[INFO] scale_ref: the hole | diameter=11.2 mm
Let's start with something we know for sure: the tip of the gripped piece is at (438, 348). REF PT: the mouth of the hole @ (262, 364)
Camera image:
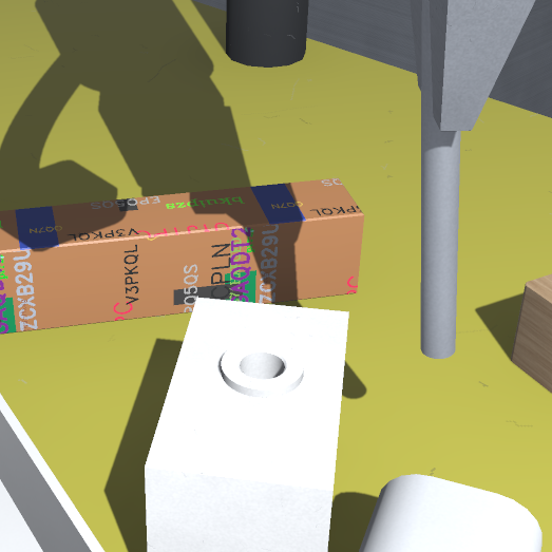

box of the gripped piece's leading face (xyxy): [420, 338, 455, 358]
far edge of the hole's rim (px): (265, 351)
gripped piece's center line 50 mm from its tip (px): (440, 169)
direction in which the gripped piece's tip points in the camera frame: [0.12, 0.84, 0.52]
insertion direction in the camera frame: [0.01, 0.85, 0.53]
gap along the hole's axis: 2.6 mm
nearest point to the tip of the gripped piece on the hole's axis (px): (262, 355)
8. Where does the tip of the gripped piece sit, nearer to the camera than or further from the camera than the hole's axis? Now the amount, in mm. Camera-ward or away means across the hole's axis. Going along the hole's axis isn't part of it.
further, 10.8 mm
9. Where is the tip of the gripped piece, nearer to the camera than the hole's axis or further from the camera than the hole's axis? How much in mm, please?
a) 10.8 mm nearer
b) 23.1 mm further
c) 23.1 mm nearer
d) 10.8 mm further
d
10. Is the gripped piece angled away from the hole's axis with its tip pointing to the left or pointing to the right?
right
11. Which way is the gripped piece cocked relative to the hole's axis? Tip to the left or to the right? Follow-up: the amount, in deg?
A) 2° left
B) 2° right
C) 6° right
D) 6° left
C
